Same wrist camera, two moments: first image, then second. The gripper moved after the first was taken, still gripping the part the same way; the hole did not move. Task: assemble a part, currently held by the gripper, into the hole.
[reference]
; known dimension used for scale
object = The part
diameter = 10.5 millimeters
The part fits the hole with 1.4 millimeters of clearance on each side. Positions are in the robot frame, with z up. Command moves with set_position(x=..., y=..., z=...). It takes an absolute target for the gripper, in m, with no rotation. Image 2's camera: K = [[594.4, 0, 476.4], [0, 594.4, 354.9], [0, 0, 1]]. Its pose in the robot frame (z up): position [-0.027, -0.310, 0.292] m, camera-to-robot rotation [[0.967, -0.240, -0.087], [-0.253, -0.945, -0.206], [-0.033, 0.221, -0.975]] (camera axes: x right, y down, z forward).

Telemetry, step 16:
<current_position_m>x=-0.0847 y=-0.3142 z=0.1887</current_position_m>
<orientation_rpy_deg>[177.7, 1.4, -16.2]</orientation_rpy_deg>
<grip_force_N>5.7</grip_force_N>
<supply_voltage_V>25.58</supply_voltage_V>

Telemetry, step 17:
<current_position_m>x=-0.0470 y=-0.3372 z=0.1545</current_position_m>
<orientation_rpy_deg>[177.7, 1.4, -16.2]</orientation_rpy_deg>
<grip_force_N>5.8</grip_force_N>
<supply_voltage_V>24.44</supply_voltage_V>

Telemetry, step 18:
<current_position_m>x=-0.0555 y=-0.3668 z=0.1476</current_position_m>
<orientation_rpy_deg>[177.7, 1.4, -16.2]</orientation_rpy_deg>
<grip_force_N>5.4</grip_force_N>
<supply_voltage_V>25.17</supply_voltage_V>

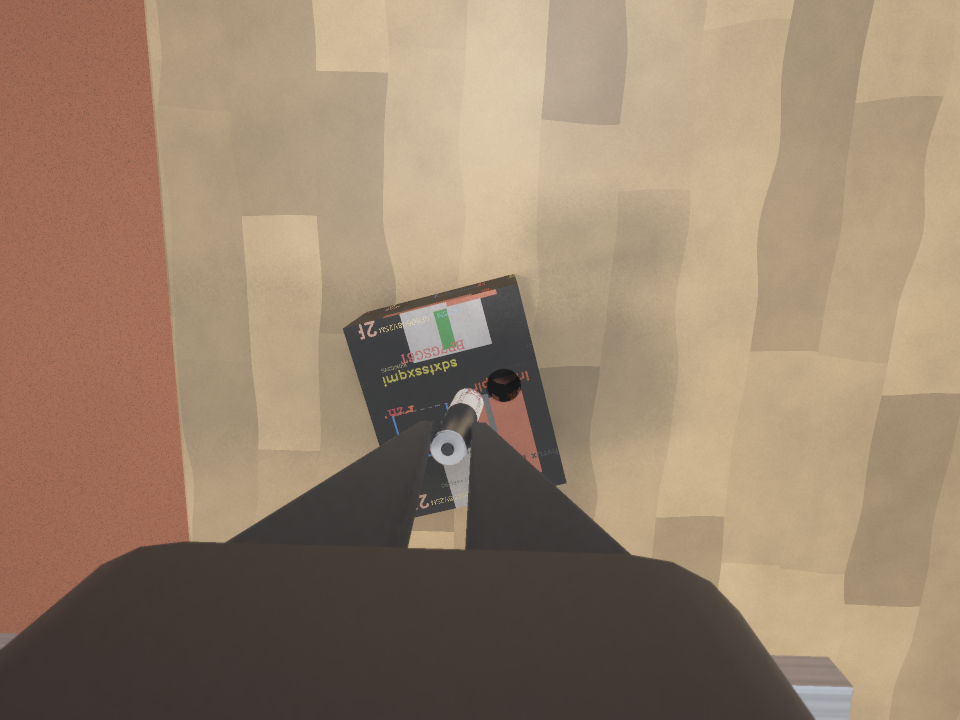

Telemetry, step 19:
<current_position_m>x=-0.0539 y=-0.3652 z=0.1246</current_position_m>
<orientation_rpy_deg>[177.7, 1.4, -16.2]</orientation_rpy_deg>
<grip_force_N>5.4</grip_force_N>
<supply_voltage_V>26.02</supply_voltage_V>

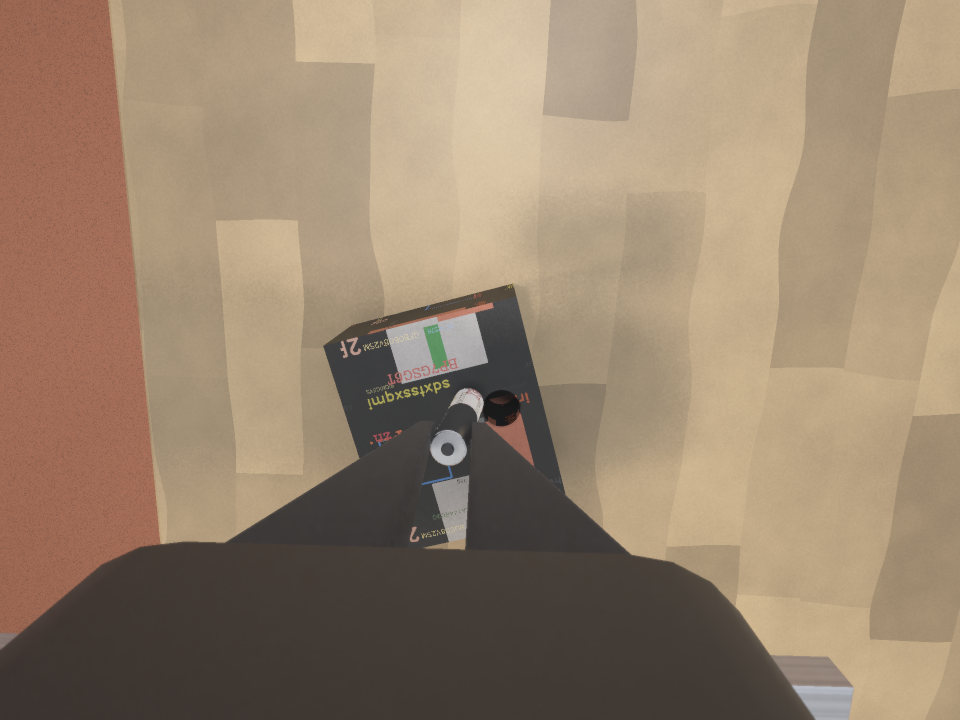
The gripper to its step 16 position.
set_position(x=-0.0847, y=-0.3142, z=0.1887)

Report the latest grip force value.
5.4 N
